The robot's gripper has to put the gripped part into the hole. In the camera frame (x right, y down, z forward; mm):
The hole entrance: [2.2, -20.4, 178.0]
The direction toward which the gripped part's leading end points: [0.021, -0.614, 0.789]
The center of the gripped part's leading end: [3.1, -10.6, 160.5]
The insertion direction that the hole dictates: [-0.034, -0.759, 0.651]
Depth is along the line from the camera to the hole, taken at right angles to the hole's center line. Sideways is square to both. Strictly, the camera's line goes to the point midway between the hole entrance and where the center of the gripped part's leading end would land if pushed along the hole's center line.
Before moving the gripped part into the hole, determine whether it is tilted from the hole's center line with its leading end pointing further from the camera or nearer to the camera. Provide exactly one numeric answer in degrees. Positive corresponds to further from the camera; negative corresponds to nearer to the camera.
12
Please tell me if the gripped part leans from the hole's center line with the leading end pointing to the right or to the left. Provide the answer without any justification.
Right
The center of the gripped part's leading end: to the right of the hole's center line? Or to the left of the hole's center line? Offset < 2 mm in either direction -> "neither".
neither
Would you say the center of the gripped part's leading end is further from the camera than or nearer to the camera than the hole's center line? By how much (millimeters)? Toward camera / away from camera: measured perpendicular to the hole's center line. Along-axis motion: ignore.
6.9 mm nearer
